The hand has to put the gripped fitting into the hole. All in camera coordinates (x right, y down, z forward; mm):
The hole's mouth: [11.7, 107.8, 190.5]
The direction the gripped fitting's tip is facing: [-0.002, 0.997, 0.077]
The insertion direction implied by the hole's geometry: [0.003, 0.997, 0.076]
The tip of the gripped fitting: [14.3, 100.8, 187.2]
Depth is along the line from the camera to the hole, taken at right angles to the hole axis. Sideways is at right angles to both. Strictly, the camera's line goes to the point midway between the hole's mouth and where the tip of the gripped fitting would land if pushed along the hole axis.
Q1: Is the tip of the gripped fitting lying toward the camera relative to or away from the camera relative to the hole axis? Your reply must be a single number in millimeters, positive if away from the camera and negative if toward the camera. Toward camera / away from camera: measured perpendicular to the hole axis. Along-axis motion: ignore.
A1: -2.5
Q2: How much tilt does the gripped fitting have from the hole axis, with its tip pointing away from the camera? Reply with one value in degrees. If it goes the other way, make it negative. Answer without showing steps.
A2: 0
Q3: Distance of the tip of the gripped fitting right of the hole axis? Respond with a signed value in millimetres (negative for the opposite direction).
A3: 2.8
